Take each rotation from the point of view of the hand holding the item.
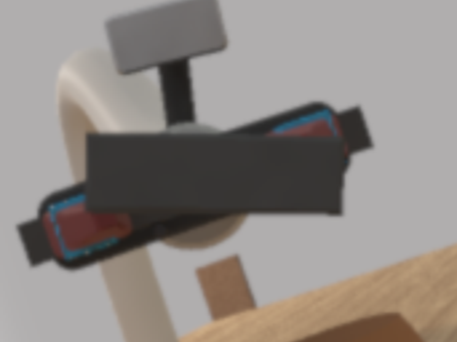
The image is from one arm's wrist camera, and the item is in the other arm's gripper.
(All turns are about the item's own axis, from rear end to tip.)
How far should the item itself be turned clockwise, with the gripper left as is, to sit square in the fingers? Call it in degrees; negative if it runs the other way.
20.1
